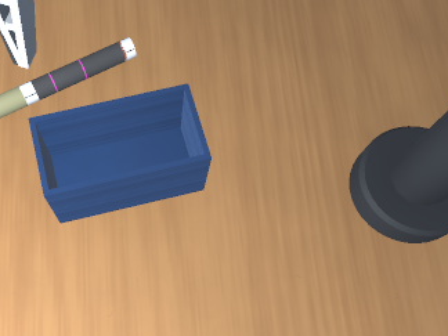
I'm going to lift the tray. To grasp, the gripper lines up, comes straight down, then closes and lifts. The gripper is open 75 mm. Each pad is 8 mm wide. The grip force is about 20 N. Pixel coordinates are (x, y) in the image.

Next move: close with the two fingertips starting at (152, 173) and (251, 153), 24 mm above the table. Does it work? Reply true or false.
true
